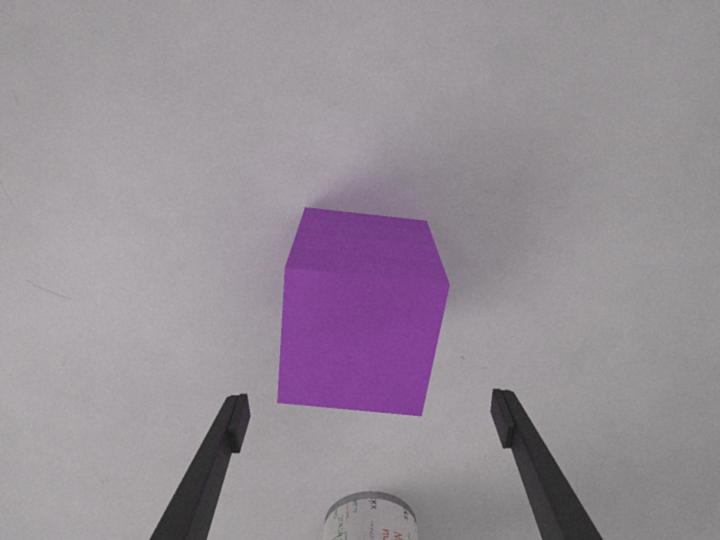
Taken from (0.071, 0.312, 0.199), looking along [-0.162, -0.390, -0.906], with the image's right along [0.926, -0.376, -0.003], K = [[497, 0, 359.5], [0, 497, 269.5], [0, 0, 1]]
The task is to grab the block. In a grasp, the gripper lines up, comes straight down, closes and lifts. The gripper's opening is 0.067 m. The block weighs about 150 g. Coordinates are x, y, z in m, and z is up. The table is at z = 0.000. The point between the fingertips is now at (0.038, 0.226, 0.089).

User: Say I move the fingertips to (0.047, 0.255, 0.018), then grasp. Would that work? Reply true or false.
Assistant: false
